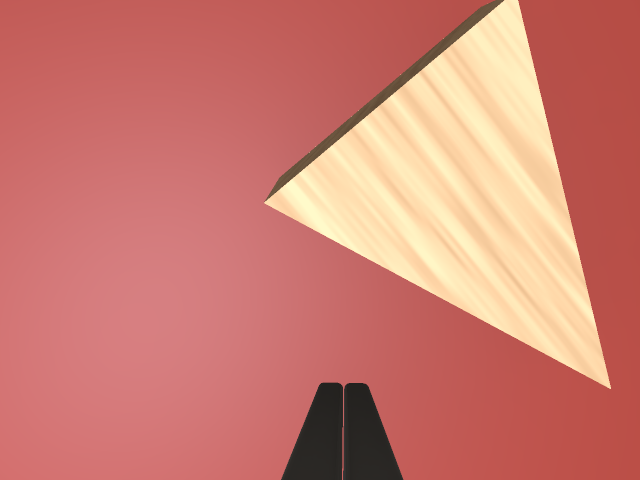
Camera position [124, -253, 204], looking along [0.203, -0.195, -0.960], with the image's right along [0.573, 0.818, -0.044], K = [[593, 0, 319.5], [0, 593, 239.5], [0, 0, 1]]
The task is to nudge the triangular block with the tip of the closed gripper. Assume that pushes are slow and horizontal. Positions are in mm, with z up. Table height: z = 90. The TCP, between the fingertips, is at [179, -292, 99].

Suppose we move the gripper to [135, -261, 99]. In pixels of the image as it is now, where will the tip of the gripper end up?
[346, 147]

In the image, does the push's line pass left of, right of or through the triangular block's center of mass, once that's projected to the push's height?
Left of it

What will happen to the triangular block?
It slides, and turns clockwise by about 40° (seen from above).
